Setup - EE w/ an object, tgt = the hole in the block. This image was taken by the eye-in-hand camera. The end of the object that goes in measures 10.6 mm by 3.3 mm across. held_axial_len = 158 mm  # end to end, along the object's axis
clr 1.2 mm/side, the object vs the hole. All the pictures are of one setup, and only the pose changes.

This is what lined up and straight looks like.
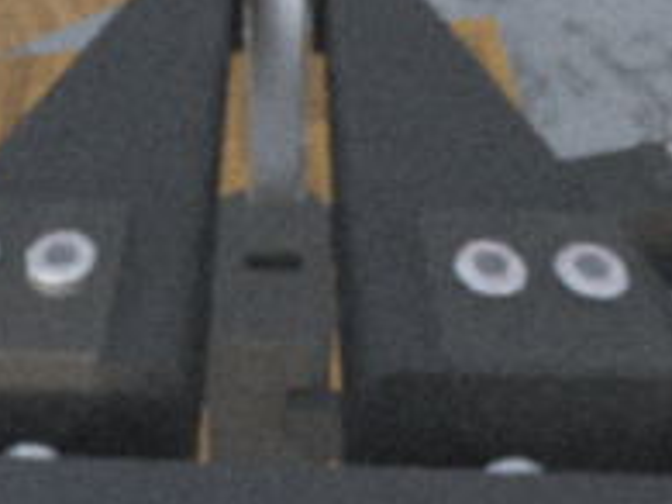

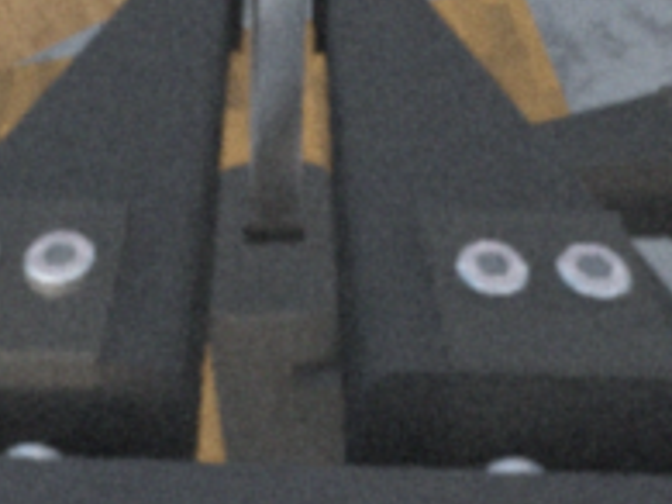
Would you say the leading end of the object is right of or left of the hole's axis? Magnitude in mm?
1 mm right
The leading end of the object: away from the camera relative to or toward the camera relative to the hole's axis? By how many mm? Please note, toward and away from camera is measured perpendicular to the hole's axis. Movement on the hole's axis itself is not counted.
5 mm away
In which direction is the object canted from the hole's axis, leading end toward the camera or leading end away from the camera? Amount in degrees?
0.5 degrees away
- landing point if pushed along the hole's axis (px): [275, 216]

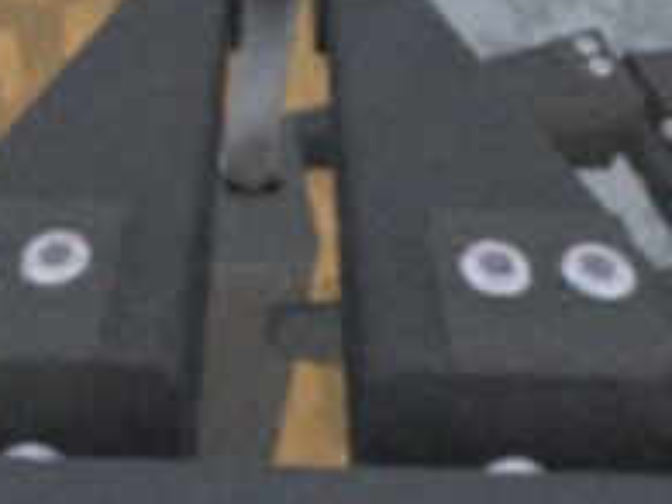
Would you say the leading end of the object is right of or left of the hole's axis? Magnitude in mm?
2 mm left
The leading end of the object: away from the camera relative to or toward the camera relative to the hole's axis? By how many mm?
2 mm toward
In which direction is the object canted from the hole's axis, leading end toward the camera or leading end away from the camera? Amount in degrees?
0.0 degrees
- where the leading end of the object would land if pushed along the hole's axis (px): [244, 190]

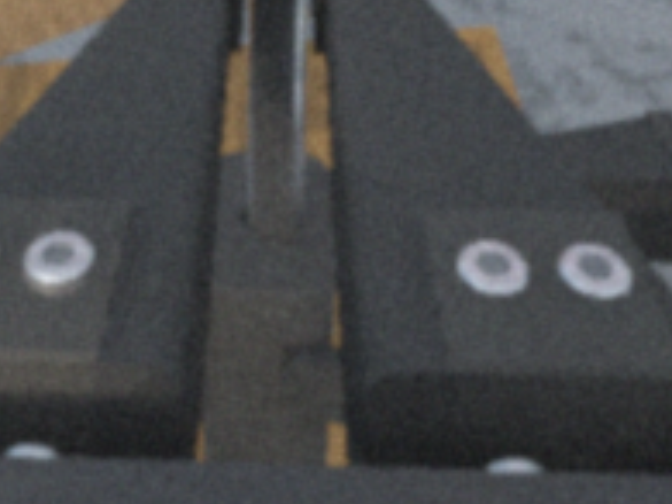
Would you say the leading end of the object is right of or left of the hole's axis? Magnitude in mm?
0 mm
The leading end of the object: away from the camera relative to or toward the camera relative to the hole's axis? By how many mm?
7 mm toward
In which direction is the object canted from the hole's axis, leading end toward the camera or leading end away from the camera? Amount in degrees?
5.4 degrees toward
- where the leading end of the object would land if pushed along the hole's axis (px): [274, 242]

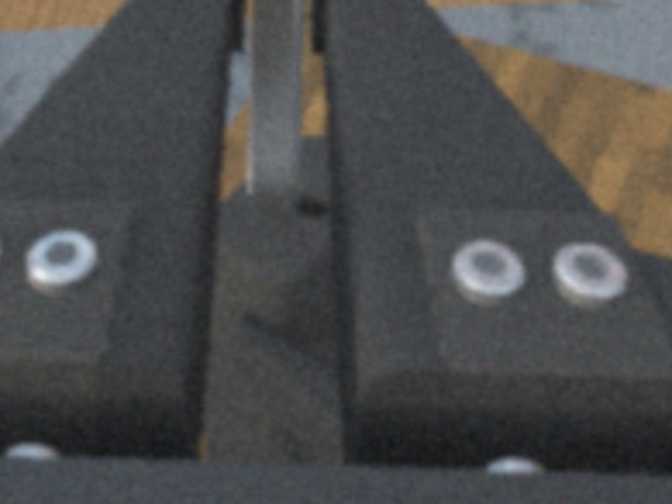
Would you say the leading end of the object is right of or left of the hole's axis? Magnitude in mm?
5 mm left
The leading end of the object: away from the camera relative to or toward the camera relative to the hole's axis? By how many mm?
7 mm toward
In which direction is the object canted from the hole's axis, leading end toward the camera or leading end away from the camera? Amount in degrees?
0.3 degrees away
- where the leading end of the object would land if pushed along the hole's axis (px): [274, 223]

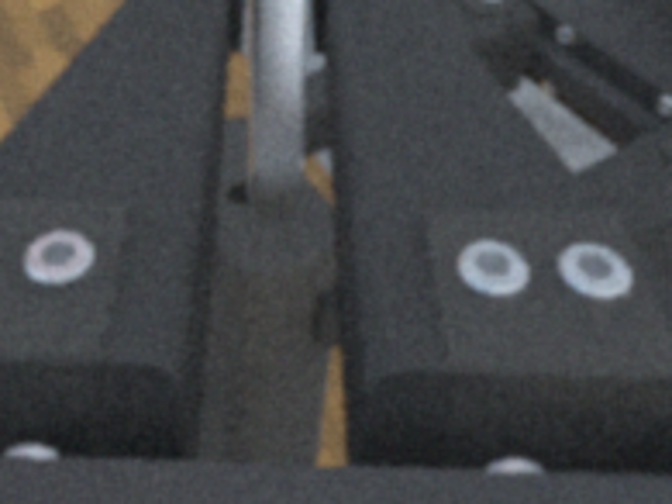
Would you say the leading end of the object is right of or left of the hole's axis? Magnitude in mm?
4 mm right
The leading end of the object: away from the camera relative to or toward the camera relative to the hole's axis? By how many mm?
7 mm toward
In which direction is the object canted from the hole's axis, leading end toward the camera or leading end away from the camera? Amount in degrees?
4.1 degrees toward
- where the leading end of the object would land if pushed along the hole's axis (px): [274, 215]

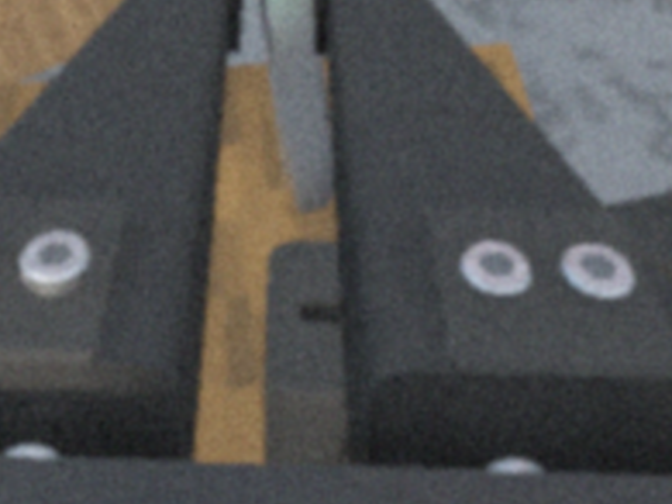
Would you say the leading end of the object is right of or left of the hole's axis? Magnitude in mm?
4 mm left
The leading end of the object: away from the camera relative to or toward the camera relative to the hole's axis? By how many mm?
3 mm toward
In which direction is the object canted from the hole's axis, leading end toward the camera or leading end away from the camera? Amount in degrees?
2.2 degrees away
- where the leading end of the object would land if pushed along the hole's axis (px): [309, 321]

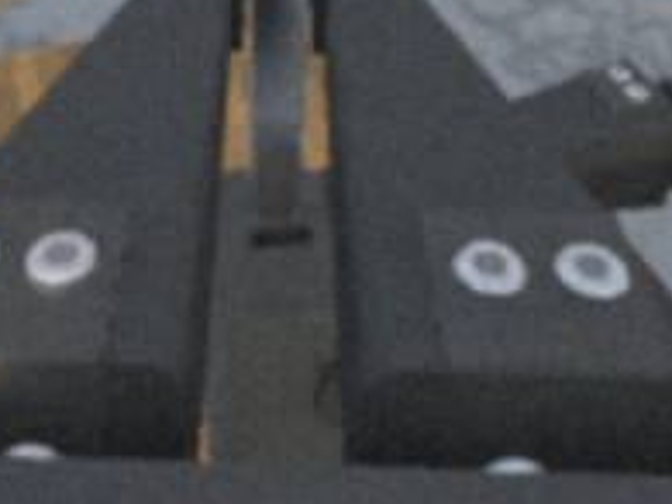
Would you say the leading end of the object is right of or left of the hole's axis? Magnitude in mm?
1 mm left
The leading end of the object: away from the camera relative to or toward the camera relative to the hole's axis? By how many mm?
5 mm away
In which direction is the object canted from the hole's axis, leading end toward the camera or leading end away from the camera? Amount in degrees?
0.0 degrees
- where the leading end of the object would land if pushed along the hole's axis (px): [275, 219]
